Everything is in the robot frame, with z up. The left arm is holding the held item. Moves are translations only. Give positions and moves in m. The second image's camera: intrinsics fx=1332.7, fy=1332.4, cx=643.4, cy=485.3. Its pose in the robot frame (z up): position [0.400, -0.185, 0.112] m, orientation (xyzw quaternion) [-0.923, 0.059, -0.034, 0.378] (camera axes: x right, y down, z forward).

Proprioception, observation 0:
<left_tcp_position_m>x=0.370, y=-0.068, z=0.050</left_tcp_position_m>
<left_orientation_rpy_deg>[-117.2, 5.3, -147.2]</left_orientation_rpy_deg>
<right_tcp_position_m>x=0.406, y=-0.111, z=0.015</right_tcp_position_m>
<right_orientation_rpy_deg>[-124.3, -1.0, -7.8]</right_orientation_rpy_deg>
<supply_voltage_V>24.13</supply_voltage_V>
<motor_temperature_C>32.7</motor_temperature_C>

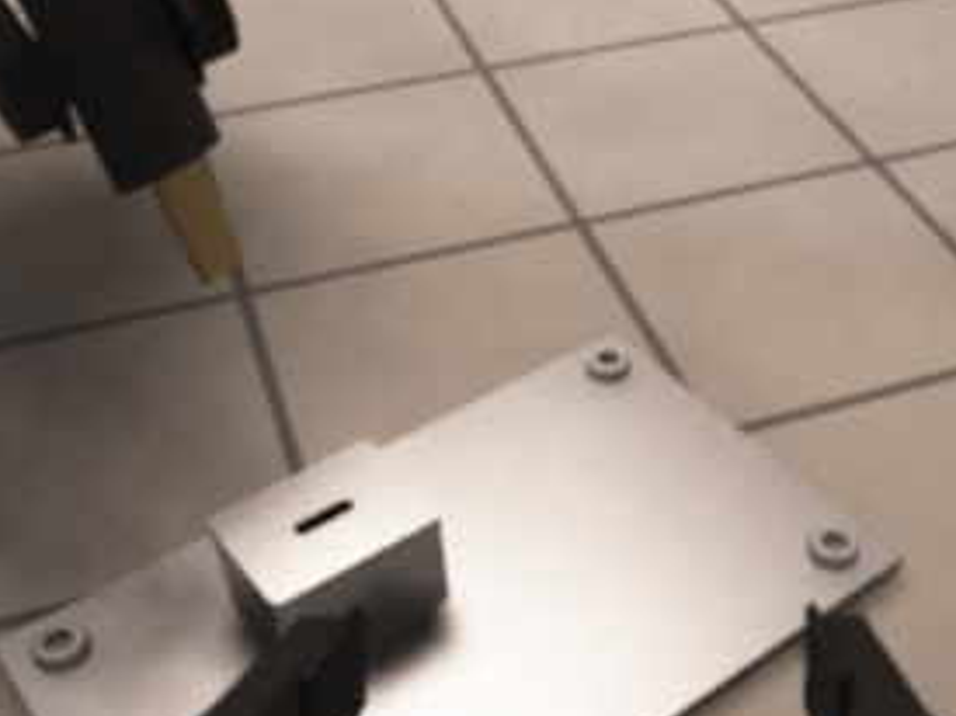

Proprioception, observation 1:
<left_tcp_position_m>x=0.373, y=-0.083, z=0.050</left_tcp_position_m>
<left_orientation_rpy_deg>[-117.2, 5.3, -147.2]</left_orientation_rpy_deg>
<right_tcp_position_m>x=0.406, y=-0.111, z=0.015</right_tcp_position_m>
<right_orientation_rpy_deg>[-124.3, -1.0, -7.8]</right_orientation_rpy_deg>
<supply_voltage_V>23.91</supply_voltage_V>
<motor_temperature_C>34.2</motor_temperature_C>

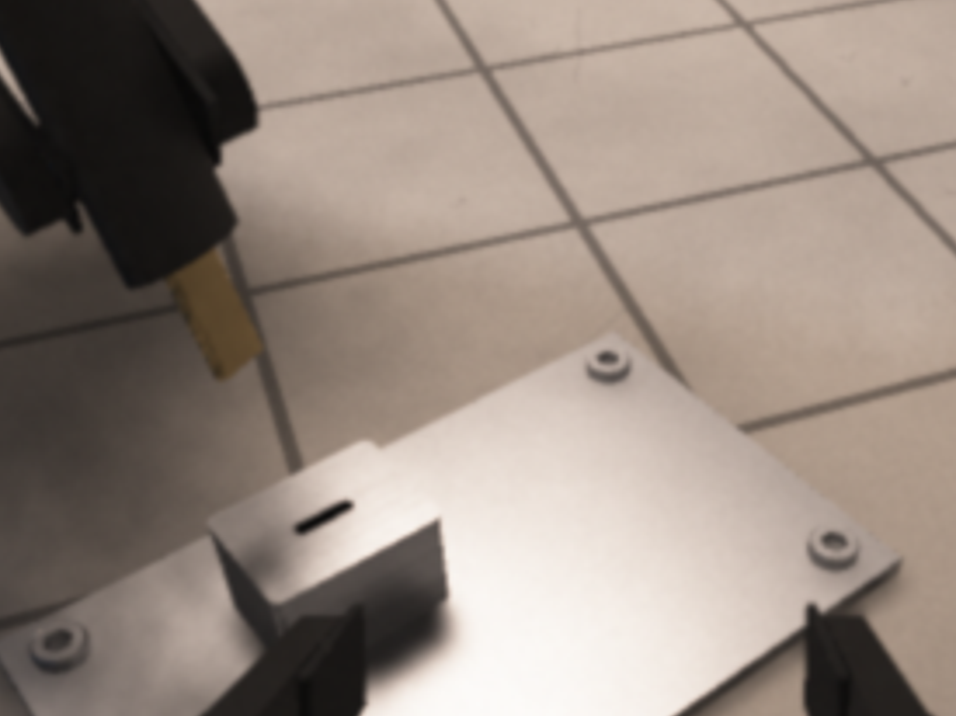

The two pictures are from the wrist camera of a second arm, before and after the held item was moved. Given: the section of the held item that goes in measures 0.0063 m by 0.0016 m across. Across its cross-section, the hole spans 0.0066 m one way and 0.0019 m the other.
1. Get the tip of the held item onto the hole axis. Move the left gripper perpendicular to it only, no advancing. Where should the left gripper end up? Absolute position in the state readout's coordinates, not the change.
x=0.378, y=-0.088, z=0.050
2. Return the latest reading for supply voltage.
23.91 V
